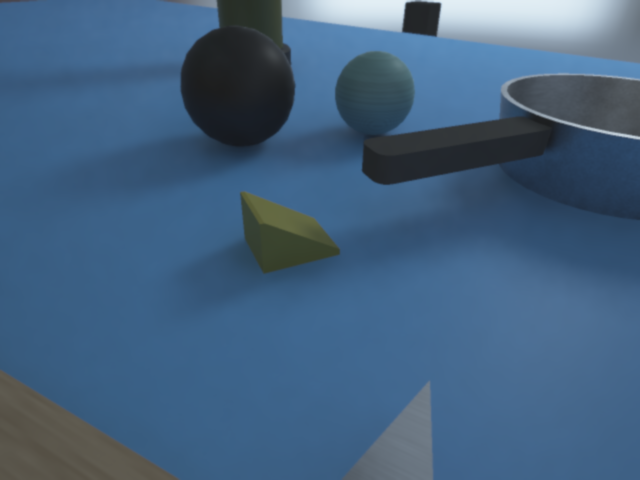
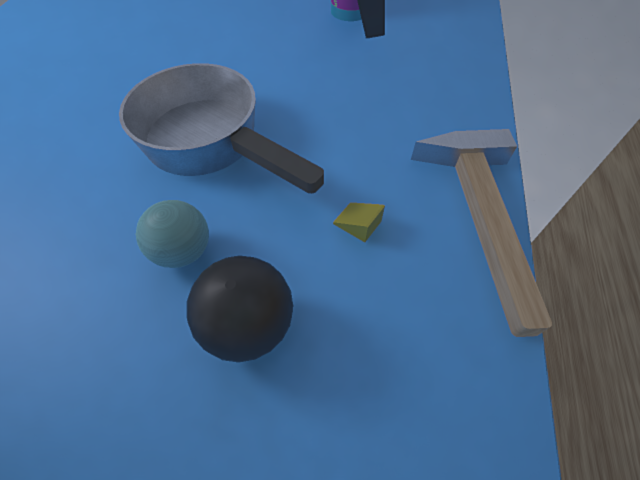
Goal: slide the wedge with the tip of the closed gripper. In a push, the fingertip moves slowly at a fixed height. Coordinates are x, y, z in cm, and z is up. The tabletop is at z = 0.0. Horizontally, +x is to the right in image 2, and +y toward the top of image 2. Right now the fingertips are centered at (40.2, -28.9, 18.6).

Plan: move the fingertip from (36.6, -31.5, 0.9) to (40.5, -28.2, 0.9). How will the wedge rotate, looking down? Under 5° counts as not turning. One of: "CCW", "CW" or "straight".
straight
